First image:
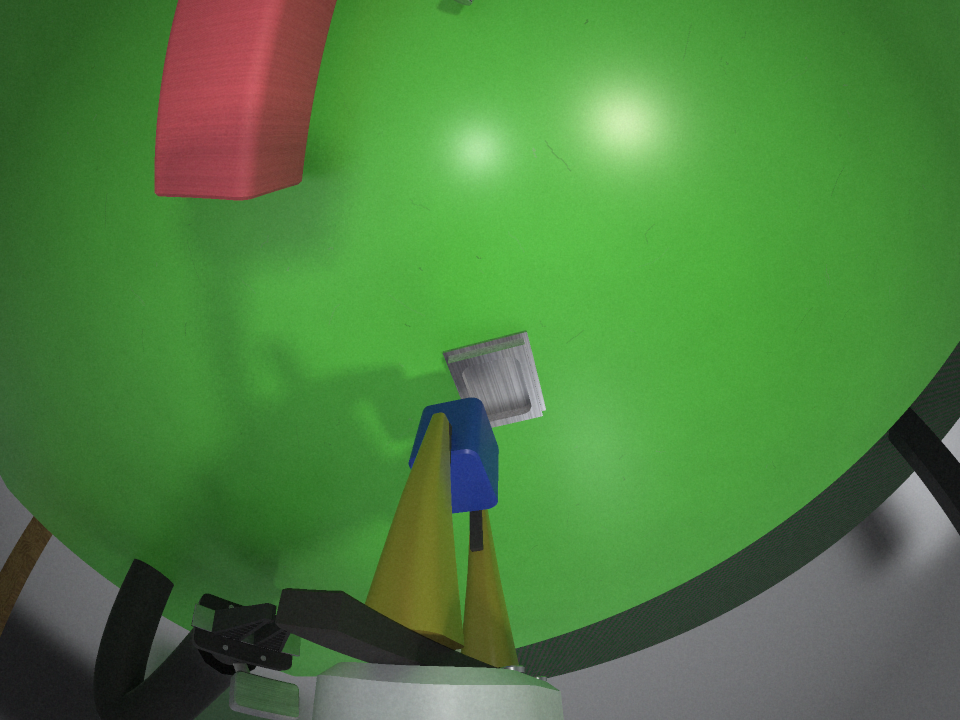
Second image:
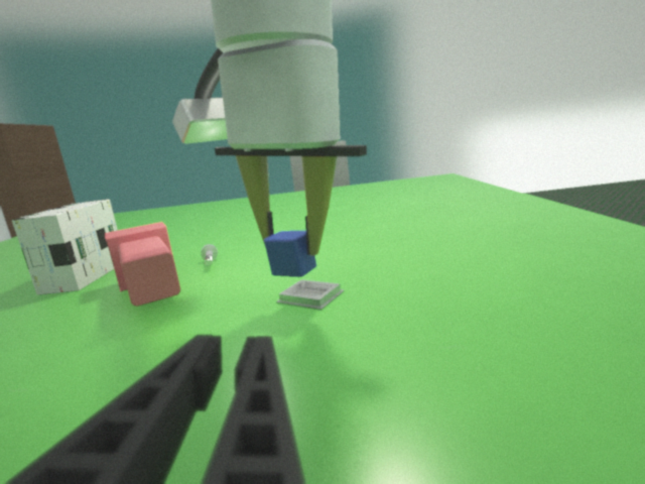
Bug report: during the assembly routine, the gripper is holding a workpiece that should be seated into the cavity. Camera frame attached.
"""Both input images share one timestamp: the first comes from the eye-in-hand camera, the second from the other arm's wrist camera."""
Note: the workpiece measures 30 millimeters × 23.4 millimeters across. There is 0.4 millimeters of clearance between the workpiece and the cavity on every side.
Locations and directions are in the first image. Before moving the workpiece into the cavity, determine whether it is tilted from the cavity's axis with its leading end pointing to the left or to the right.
Right

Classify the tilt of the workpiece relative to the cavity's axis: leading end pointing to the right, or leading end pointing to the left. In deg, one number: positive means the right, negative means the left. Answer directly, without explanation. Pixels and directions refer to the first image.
3

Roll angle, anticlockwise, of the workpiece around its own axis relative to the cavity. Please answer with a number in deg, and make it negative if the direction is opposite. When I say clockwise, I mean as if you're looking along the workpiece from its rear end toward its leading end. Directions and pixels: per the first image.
0

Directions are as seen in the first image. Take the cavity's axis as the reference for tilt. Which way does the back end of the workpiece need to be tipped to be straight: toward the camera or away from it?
The back end needs to be tipped away from the camera.

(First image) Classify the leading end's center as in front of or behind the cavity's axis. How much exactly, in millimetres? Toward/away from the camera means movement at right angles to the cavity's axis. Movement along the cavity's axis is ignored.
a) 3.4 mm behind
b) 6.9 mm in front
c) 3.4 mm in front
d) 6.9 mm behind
a

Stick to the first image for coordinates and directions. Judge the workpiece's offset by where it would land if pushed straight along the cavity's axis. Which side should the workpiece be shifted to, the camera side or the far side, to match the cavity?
The camera side, 3.4 mm.
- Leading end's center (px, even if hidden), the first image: (461, 430)
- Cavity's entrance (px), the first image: (498, 391)
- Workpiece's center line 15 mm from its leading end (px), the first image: (458, 458)
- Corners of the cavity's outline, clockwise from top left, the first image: (459, 368), (517, 354), (533, 411), (480, 423)
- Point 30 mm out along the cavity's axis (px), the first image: (501, 441)
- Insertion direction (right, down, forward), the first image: [-0.01, -0.52, 0.85]
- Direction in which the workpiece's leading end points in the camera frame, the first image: [0.05, -0.49, 0.87]
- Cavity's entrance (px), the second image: (309, 288)
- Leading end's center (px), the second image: (294, 271)
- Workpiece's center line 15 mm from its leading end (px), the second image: (290, 252)
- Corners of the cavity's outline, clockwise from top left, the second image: (285, 292), (302, 281), (333, 285), (318, 297)
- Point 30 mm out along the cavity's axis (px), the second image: (304, 252)
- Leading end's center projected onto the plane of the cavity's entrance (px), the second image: (298, 296)
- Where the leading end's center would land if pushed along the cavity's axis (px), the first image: (463, 398)
